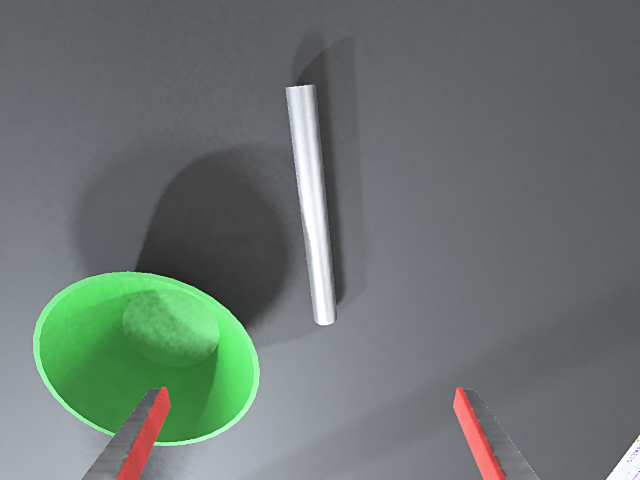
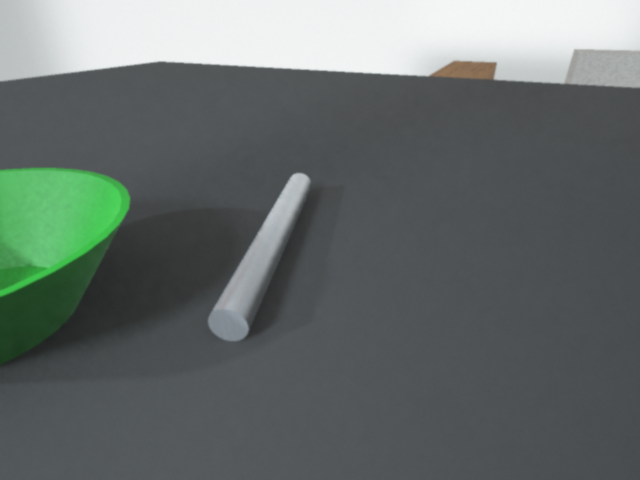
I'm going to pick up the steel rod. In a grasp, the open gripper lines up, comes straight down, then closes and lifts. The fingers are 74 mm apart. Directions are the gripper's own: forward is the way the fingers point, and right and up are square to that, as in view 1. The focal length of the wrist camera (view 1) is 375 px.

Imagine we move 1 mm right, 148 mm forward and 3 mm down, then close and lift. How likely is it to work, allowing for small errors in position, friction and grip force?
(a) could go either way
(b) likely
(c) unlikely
a

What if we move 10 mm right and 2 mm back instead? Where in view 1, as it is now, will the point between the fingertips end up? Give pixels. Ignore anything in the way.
(353, 402)
